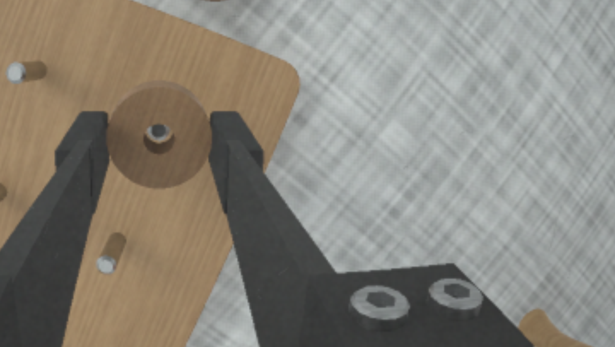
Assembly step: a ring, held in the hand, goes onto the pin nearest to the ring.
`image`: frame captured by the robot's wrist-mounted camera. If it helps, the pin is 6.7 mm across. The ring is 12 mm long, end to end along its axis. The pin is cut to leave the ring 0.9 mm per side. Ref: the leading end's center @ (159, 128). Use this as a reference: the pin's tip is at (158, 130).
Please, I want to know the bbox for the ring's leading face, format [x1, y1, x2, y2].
[110, 80, 207, 174]
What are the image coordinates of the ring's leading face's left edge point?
(110, 129)
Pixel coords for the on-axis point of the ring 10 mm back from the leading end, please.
(159, 137)
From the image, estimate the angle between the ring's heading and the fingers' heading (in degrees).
0.0°
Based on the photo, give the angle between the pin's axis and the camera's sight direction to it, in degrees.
9.9°
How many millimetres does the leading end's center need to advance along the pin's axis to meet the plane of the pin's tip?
Can't tell exactly when looking along the axis: roughly 0 to 14 mm. A look from the side would settle it.
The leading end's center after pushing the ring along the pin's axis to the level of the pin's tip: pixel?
(159, 127)
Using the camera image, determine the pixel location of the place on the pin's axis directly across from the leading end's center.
(157, 131)
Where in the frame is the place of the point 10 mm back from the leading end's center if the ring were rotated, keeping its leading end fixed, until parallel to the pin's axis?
(156, 133)
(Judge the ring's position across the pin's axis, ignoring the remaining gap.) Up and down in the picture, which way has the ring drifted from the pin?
Up
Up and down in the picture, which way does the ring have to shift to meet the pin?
Down
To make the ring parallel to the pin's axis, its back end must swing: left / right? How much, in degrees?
left, 4.6°
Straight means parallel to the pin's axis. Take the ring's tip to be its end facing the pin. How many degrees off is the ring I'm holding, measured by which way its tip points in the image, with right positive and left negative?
-4.6°
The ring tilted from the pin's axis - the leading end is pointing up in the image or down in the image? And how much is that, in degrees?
up, 5.9°
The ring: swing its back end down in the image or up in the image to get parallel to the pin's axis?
up
